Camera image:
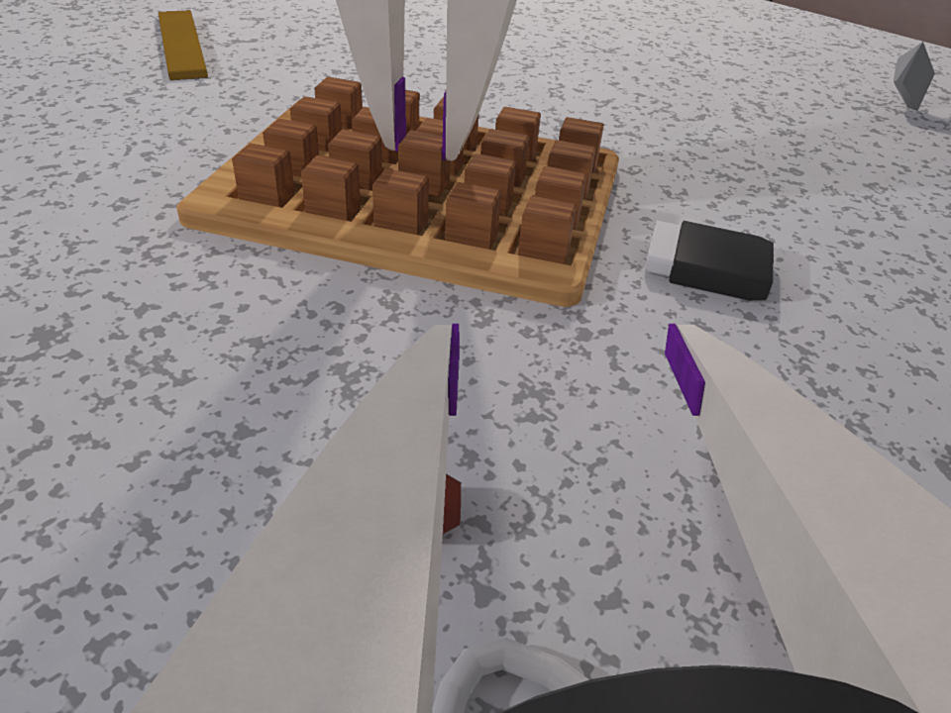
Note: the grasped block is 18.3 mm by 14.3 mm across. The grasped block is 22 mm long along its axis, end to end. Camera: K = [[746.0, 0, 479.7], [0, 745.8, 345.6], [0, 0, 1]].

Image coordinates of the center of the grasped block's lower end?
(424, 186)
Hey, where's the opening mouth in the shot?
(421, 186)
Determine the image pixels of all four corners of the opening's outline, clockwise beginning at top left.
(402, 170), (455, 180), (441, 203), (385, 192)
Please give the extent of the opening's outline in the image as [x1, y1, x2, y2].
[385, 170, 455, 203]
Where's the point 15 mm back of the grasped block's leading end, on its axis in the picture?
(424, 154)
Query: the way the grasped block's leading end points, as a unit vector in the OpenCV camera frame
[-0.06, 0.75, 0.65]
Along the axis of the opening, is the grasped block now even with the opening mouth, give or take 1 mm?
Yes
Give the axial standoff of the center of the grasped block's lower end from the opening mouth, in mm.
0.2
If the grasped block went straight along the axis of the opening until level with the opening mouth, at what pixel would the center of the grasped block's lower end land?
(424, 187)
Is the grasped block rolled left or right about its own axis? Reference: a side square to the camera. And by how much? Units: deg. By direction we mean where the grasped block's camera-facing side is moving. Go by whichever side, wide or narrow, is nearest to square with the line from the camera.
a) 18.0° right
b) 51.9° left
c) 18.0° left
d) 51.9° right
c
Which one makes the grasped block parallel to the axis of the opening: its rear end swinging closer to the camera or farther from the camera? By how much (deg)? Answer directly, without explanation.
0.0°
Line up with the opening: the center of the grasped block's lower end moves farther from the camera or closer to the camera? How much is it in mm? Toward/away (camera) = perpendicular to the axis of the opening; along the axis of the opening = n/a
0.2 mm farther
